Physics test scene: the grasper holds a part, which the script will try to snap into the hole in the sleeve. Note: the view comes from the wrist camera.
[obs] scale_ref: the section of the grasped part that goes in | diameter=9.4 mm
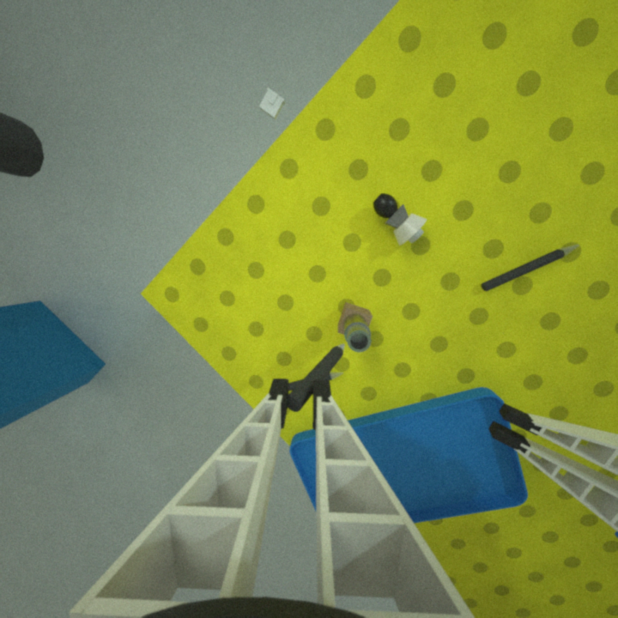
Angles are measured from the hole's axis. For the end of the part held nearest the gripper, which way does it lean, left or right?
left
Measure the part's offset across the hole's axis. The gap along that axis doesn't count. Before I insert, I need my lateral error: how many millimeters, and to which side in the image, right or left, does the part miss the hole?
13.2 mm, left
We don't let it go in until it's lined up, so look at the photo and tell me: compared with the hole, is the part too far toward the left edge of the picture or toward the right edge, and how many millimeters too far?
Toward the left edge, 13.2 mm
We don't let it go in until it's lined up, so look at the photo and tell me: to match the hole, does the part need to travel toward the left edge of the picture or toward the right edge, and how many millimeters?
Toward the right edge, 13.2 mm
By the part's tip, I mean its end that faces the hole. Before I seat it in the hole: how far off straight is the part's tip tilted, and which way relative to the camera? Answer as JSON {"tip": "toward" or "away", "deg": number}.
{"tip": "away", "deg": 3}
